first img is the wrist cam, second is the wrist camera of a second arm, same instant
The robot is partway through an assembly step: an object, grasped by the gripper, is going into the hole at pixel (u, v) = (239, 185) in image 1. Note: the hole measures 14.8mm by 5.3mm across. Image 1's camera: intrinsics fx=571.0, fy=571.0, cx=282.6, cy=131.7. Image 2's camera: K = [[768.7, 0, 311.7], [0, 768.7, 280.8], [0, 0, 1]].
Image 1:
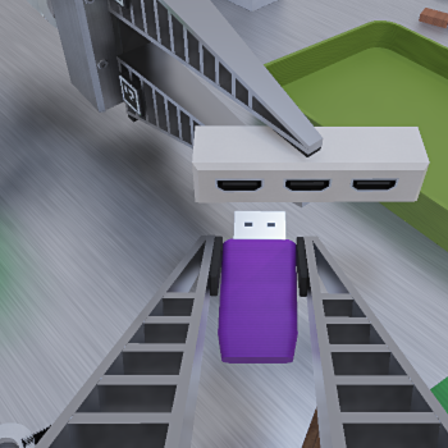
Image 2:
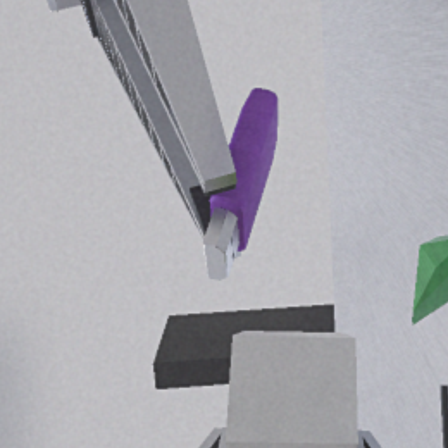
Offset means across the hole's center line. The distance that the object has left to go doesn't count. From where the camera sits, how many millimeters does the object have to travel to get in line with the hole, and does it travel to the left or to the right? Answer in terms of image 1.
6.1 mm, to the left
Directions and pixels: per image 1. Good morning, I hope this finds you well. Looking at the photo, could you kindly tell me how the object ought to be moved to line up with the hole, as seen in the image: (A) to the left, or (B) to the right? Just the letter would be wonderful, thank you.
A
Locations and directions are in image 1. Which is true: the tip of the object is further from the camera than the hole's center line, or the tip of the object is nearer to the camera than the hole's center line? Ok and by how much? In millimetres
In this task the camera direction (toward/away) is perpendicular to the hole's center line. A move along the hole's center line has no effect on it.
Nearer, 15.2 mm
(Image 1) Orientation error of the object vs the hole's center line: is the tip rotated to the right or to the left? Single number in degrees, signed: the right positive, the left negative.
2
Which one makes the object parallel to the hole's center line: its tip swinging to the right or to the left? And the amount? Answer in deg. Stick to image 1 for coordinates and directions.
Left, 2°
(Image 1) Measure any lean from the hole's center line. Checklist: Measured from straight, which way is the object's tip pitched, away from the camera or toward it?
The tip is pitched 12° toward the camera.
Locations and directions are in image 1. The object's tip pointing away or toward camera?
toward
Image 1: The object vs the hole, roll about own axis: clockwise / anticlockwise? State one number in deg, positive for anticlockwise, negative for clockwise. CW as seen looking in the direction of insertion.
1
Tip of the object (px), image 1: (260, 214)
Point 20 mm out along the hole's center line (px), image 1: (239, 234)
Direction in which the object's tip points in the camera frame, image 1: [-0.01, -0.82, 0.58]
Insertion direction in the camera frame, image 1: [-0.05, -0.68, 0.73]
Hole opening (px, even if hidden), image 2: (289, 366)
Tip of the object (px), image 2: (216, 264)
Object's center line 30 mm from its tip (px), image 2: (253, 148)
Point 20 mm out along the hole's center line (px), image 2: (292, 270)
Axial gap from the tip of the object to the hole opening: 24.6 mm
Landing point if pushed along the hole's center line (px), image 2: (206, 377)
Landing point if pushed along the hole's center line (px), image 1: (258, 152)
